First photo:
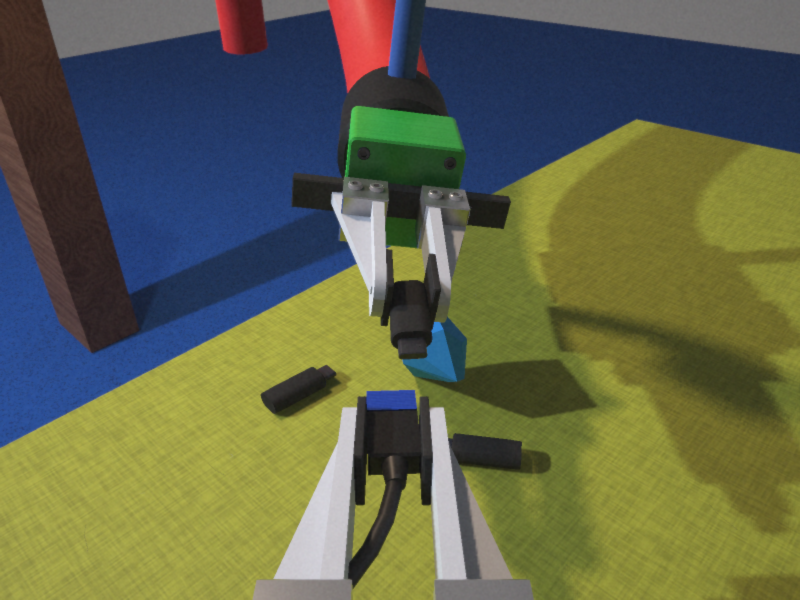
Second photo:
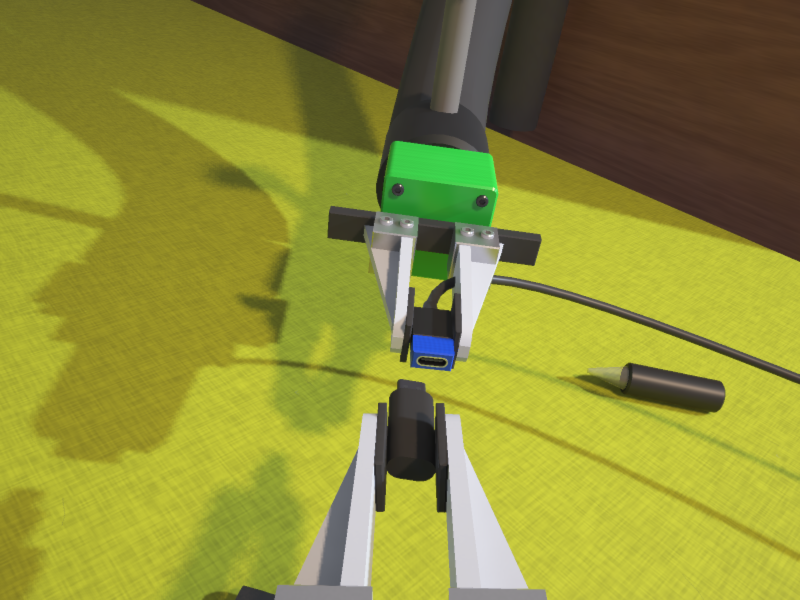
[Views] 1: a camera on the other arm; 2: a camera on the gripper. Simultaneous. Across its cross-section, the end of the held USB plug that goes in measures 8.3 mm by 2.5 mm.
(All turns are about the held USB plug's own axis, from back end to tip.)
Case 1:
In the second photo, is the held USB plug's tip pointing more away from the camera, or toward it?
away
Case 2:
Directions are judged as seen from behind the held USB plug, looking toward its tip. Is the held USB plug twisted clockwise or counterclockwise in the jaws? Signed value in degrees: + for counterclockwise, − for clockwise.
-11
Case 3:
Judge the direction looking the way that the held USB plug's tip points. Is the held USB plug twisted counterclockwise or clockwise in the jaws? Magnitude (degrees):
clockwise, 11°
